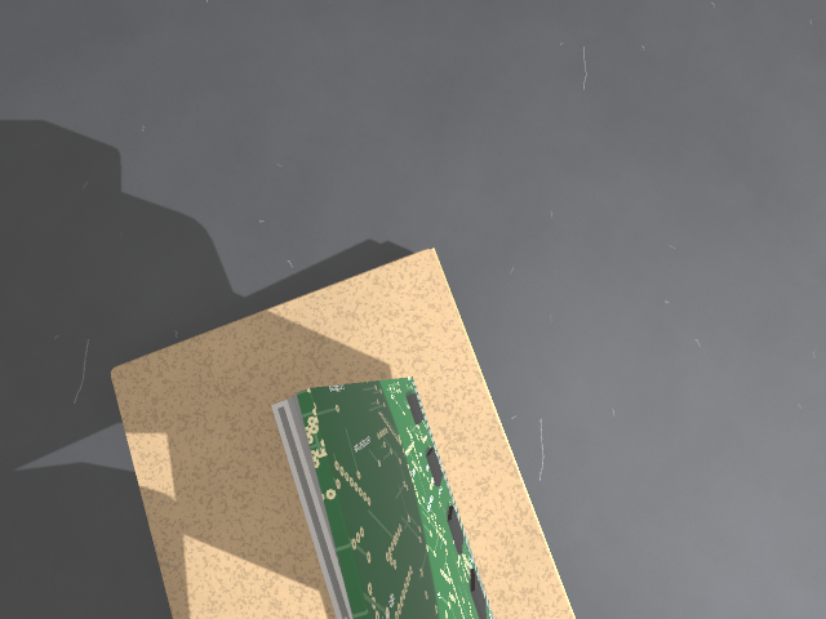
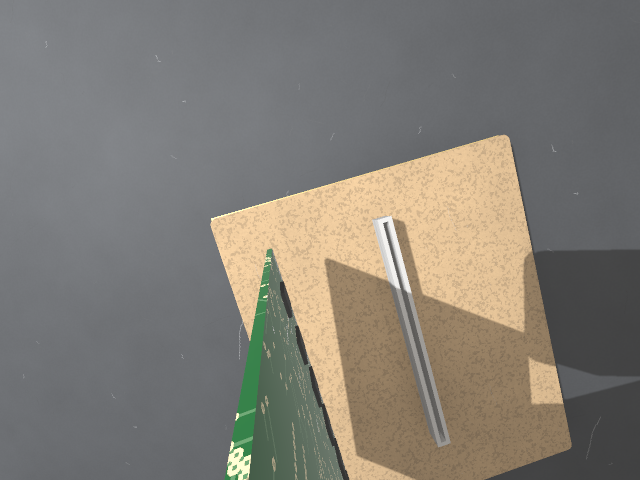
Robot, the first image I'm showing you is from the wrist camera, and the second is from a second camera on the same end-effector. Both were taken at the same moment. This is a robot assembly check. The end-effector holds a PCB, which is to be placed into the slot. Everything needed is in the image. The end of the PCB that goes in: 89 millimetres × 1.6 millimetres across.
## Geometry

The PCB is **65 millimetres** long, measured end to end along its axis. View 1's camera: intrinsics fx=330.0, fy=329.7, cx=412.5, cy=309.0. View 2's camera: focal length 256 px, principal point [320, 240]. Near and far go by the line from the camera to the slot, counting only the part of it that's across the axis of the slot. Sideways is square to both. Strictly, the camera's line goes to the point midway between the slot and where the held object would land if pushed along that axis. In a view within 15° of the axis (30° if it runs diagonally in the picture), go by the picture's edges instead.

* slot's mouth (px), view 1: [326, 556]
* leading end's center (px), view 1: [464, 539]
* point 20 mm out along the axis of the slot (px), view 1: [297, 614]
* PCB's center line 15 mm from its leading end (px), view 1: [463, 573]
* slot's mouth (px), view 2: [416, 337]
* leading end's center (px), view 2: [310, 369]
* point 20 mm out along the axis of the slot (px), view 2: [446, 369]
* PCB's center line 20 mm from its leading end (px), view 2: [319, 420]
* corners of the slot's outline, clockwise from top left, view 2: [384, 227], [389, 226], [445, 436], [440, 438]
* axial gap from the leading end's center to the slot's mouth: 6 mm
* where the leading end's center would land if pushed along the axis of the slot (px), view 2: [309, 360]
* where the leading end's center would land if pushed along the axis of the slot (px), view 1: [463, 527]

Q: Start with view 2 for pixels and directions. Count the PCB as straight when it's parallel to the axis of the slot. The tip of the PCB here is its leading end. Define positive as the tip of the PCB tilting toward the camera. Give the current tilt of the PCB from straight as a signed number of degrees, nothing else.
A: 7.4

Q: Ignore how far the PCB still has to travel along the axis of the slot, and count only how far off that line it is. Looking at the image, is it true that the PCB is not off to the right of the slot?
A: Yes

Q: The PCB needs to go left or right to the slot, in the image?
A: Right

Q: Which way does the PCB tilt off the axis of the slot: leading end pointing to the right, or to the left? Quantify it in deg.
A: 1.9° left

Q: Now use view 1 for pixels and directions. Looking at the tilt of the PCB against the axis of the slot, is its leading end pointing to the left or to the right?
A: right

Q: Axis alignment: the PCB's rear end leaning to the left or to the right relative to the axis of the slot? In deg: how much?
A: 6.3° left

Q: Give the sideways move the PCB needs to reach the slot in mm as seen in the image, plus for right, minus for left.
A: -36 mm

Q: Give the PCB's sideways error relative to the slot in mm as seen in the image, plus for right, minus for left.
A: +36 mm

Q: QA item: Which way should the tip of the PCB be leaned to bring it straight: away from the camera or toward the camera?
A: The tip should be leaned 4.3° toward the camera.

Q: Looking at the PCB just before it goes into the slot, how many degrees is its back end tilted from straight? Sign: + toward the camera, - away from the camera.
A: +4.3°
